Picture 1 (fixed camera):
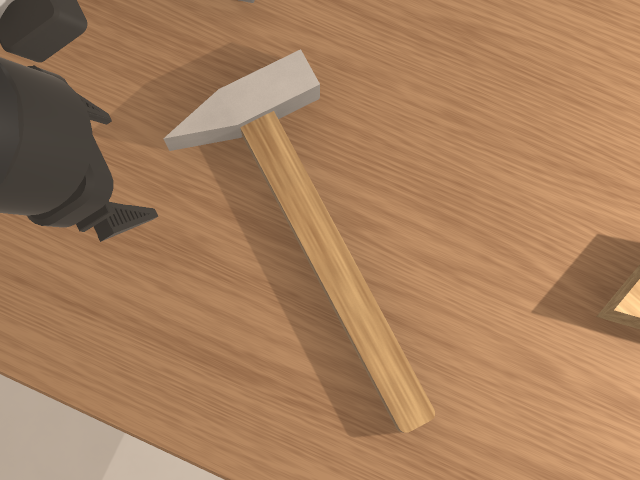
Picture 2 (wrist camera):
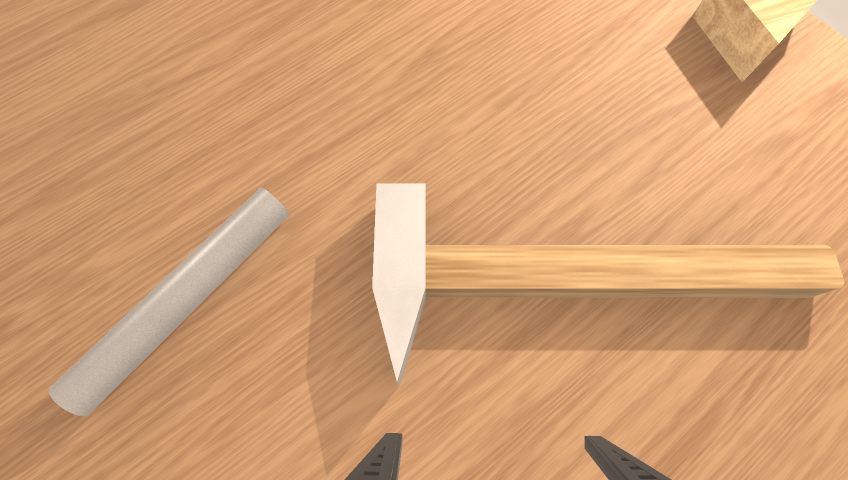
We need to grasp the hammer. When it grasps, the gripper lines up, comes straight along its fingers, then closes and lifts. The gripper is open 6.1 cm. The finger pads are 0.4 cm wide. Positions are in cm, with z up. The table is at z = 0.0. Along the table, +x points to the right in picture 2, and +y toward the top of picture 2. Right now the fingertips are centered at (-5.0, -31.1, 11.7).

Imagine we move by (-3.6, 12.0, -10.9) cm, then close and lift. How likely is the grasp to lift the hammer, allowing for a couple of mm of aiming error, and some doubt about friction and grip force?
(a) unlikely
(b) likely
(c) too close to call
b
